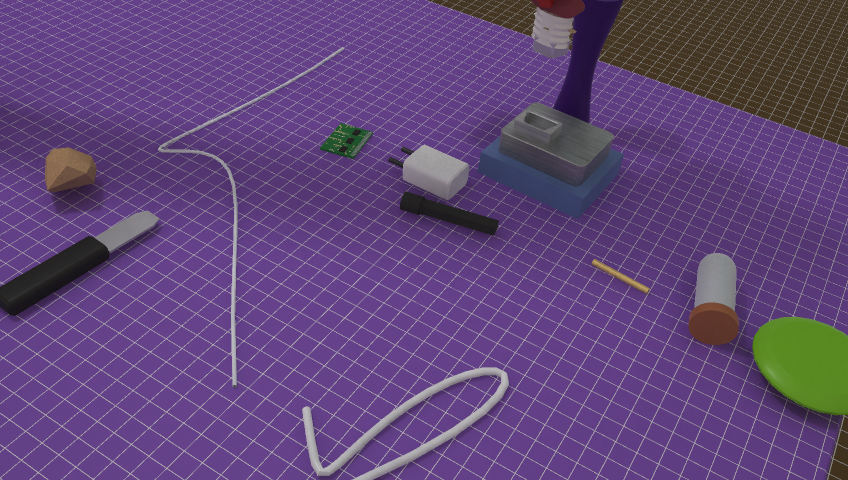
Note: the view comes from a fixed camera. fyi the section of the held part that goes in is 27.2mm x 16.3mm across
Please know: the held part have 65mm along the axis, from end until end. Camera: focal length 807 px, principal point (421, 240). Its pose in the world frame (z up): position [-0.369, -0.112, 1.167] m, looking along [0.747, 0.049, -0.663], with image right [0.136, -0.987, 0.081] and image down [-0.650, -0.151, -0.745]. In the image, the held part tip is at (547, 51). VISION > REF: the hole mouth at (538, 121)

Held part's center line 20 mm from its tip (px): (552, 26)
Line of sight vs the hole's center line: 58.0 deg
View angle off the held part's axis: 62.8 deg
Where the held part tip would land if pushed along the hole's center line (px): (532, 123)
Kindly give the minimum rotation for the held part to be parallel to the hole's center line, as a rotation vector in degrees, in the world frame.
[0, 0, 0]
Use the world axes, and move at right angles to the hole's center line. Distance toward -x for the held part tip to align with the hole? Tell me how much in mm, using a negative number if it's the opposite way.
-4.9
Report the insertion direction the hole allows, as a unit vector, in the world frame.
[0.00, 0.00, -1.00]
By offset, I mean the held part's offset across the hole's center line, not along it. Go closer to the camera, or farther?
Farther.
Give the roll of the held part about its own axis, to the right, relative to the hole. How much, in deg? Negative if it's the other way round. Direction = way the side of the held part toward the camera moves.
-5.0
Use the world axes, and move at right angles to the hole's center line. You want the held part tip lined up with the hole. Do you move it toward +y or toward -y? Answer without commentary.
-y
